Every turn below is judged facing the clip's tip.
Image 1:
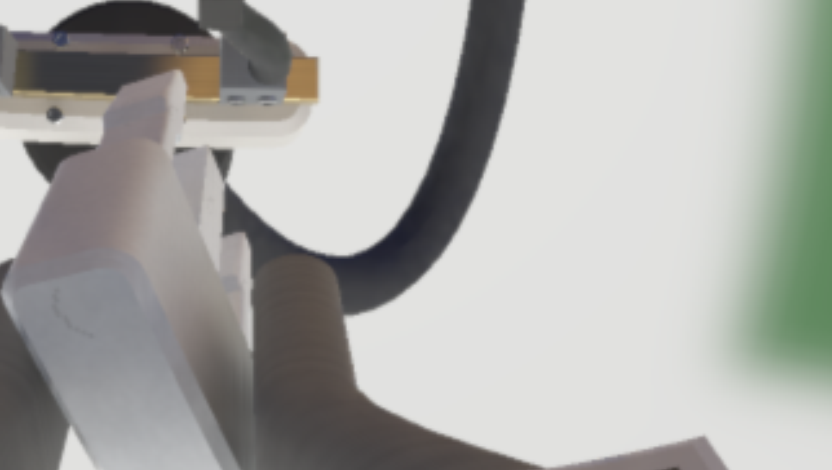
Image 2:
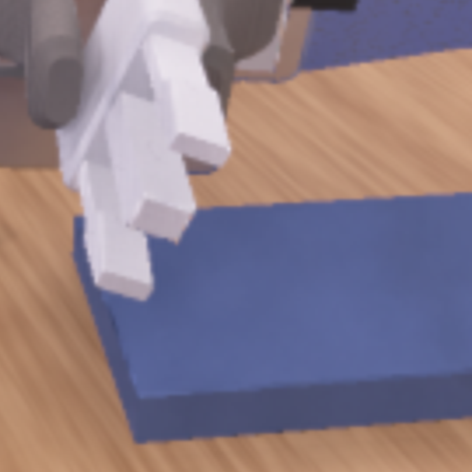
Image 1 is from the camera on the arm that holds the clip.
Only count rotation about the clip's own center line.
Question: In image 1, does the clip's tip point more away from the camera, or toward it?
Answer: away

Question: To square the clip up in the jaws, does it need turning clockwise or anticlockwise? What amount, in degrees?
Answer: anticlockwise, 17°

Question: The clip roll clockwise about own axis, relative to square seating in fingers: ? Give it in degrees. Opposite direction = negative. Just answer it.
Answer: 17
